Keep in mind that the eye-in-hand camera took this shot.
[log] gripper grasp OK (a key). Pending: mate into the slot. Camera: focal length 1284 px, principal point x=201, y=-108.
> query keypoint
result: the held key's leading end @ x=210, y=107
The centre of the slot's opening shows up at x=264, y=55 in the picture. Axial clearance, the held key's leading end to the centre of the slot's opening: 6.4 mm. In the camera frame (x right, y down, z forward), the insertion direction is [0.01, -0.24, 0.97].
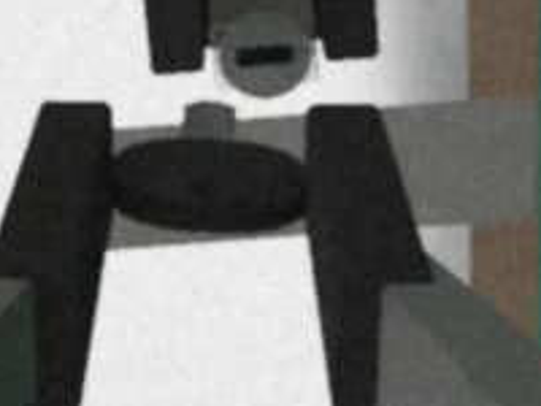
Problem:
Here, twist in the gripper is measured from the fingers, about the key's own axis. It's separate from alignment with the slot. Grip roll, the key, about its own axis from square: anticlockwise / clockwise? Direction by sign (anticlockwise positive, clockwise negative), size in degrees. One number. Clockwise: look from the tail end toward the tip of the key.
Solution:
-2
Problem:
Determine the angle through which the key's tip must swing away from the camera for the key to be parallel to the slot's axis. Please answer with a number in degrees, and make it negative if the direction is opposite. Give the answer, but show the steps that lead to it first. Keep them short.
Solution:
If it were straight, the key would be seen about 23° from end-on
It's seen about 16° from end-on
Its tail end leans 23 - 16 = 7° nearer to the camera, so its tip points further from the camera
Answer: -7
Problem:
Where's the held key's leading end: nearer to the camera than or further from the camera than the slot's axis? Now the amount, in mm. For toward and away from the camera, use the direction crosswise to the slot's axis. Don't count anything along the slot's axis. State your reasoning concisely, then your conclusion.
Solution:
Tip at x=210, y=107, slot at x=264, y=55
Gap along the axis ≈ 6.4 mm
Pushed straight in, it lands at x=210, y=89
Its miss has a component of 31.2 px further from the camera
Scale that way ≈ 6.61 px/mm
Offset = 31.2 / 6.61 = 4.7 mm
Answer: further, 4.7 mm
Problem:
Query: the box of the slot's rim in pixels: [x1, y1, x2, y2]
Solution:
[235, 43, 294, 67]
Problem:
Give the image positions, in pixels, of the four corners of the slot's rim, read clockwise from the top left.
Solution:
x=235, y=48, x=292, y=43, x=294, y=63, x=237, y=67
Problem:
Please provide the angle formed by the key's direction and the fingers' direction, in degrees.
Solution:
6°
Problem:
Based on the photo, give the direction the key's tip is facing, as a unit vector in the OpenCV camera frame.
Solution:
[0.01, -0.12, 0.99]
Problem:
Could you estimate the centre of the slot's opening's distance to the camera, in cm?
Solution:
18.3 cm
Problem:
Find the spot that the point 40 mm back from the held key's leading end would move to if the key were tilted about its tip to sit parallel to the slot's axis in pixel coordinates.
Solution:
x=209, y=256
